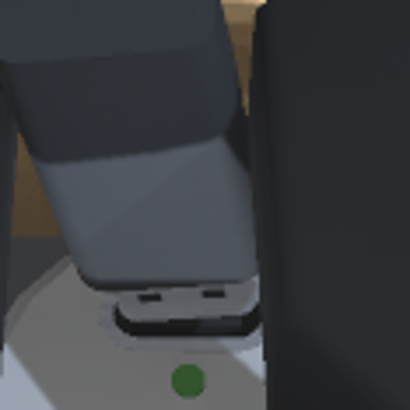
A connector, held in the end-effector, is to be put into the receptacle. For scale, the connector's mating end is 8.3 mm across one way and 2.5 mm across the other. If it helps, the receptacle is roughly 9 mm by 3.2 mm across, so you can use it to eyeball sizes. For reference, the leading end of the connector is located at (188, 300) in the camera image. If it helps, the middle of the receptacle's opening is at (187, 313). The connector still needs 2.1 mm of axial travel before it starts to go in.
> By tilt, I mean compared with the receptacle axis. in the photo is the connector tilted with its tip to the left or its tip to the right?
right

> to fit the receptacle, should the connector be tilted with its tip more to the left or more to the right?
left

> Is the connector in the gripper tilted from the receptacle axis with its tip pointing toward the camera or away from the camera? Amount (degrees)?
away, 1 deg

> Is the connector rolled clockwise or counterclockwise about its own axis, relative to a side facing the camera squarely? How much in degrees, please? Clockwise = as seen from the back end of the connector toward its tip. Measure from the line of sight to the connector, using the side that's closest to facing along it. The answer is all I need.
clockwise, 14 deg

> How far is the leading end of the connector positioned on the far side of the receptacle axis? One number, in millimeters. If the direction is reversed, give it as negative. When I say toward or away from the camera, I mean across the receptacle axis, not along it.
-0.2

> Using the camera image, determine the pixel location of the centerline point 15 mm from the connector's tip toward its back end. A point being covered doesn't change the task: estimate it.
(151, 175)

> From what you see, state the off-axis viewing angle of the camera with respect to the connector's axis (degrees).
26 deg

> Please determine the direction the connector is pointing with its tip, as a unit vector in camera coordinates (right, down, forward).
[0.16, 0.56, 0.81]

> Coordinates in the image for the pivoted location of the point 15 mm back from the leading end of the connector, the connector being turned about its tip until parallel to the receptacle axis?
(196, 171)

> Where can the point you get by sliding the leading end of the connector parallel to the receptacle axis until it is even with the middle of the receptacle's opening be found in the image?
(187, 316)
